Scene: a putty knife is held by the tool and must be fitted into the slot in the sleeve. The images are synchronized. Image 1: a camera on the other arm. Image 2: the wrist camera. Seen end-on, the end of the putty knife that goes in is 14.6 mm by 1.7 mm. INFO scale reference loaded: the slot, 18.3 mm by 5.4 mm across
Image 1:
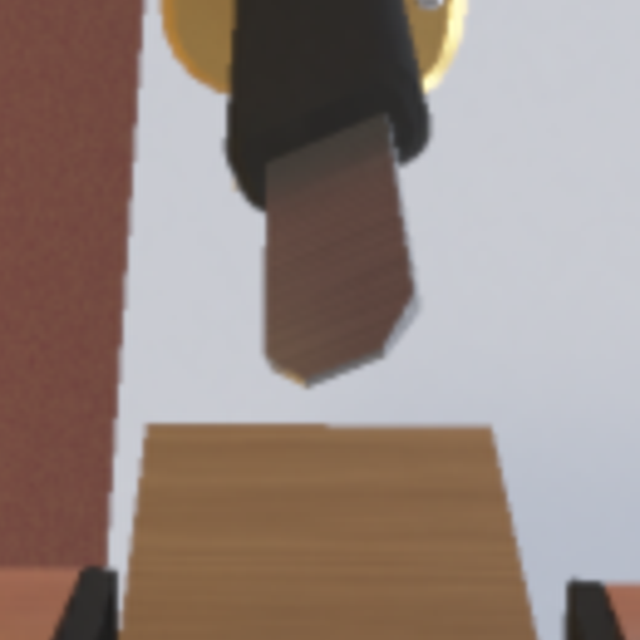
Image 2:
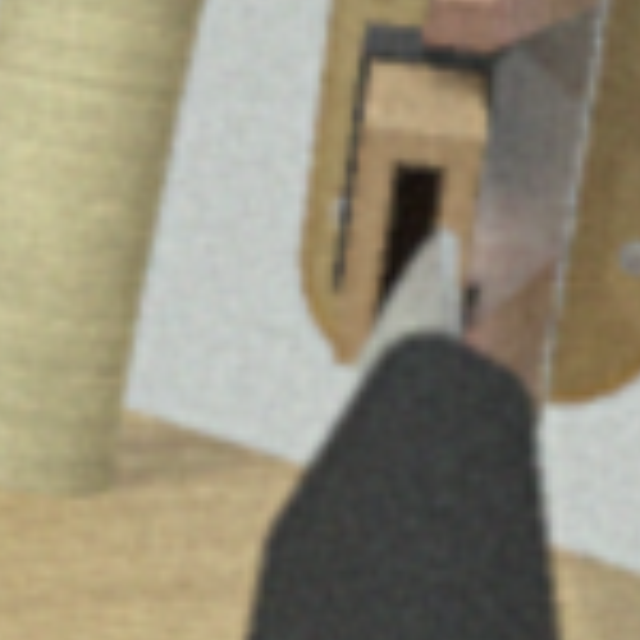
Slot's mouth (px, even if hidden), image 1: x=317, y=497
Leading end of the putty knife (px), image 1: x=344, y=368
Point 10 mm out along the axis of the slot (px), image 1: x=314, y=440
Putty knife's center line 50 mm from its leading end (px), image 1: x=330, y=180
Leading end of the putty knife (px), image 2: x=407, y=280
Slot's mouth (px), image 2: x=408, y=252
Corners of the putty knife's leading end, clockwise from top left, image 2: x=424, y=245, x=432, y=249, x=390, y=315, x=383, y=310
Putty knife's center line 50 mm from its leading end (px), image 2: x=400, y=429
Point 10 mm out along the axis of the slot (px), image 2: x=407, y=274
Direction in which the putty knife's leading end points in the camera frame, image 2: [0.06, -0.37, 0.93]
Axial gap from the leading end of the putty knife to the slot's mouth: 24.7 mm
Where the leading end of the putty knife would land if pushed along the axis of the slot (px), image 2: x=410, y=225
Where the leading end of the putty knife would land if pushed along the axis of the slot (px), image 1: x=354, y=500
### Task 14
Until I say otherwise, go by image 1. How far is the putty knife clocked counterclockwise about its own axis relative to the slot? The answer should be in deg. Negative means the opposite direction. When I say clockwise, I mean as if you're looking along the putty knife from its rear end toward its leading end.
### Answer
-24
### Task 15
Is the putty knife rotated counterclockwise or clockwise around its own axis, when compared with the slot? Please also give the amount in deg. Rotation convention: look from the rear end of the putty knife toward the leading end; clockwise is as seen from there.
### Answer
Clockwise, 24 degrees
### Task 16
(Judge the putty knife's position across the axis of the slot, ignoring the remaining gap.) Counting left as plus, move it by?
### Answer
2.8 mm
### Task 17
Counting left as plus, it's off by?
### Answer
-2.8 mm
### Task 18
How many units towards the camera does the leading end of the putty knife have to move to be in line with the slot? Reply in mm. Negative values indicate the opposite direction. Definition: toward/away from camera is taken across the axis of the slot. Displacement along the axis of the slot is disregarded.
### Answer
0.4
